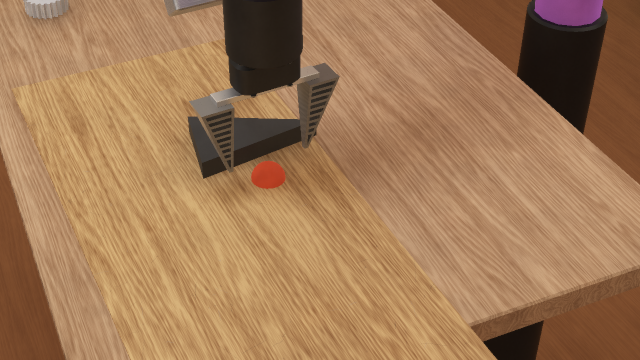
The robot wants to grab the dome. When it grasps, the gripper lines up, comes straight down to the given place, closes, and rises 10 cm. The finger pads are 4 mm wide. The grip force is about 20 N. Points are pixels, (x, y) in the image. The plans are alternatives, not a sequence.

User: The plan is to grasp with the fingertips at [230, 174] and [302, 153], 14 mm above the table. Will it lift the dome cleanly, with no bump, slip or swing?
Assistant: No.

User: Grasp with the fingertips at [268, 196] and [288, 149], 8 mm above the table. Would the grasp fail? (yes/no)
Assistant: yes
